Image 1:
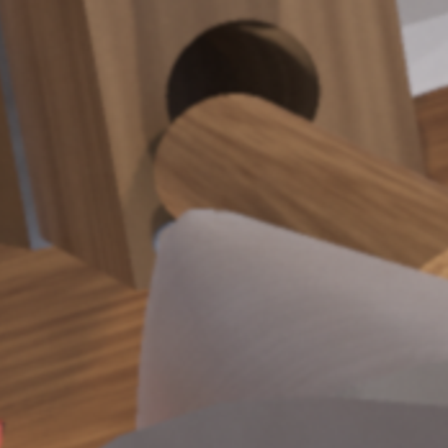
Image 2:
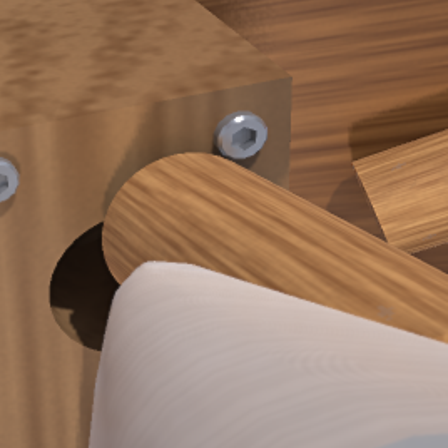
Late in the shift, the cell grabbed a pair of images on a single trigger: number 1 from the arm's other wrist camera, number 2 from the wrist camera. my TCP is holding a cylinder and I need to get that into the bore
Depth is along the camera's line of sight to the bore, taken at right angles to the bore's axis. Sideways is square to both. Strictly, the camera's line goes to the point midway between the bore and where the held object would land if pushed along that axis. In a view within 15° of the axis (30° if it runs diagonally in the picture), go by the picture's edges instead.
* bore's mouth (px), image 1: (242, 94)
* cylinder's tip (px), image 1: (227, 164)
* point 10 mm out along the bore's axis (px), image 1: (277, 94)
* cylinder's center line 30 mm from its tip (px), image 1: (347, 243)
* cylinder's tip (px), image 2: (184, 231)
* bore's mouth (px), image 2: (132, 284)
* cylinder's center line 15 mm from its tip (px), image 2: (244, 273)
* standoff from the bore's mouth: 3.6 mm
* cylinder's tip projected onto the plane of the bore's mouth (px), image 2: (172, 216)
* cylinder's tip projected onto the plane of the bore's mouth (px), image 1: (216, 163)
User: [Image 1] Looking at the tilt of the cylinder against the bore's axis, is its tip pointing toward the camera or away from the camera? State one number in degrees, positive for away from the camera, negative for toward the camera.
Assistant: -2
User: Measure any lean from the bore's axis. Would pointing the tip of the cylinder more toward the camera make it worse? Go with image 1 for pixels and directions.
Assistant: Yes
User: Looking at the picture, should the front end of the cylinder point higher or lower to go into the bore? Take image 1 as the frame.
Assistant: lower
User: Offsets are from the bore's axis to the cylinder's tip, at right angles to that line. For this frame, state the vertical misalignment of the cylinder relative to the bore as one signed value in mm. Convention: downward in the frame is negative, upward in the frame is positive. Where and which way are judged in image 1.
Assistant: -8.9 mm
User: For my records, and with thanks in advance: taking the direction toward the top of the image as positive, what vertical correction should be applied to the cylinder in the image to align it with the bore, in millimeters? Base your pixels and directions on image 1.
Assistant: +8.9 mm
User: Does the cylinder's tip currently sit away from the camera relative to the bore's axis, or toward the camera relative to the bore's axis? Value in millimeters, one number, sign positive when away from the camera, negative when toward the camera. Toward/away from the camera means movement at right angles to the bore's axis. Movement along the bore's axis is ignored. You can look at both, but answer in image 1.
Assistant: -2.3
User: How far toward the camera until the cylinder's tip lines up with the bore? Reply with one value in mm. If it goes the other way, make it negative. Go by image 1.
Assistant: -2.3
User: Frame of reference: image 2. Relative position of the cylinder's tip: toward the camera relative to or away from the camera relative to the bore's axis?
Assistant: toward
